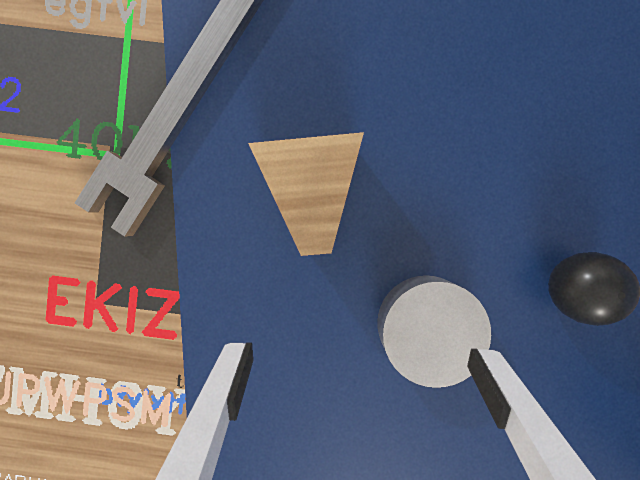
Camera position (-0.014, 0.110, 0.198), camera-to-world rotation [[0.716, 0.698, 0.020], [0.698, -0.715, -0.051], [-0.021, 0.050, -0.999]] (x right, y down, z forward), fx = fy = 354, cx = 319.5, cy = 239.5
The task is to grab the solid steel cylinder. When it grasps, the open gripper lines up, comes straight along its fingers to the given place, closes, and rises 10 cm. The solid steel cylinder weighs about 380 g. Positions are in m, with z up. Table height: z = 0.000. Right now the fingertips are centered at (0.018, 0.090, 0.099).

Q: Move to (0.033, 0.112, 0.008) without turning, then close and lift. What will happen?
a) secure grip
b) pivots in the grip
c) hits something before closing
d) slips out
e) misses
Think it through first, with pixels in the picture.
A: Open fingertips: (336, 278) and (450, 281)
Their height above the table: 0.008 m
Way in: a finger hits the solid steel cylinder at (460, 299).
Answer: c
